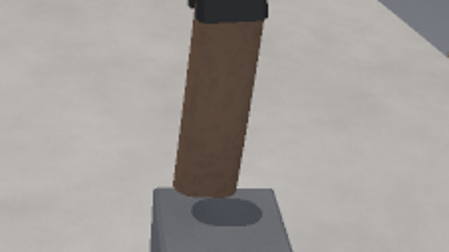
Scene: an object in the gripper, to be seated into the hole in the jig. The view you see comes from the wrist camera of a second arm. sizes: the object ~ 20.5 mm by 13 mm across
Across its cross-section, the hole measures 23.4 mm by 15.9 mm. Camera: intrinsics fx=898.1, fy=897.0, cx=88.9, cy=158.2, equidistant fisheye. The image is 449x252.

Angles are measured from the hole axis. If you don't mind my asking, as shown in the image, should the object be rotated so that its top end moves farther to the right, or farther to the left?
Its top end should move 3° farther to the left.

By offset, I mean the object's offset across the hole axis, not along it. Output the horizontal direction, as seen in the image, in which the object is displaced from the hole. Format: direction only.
left
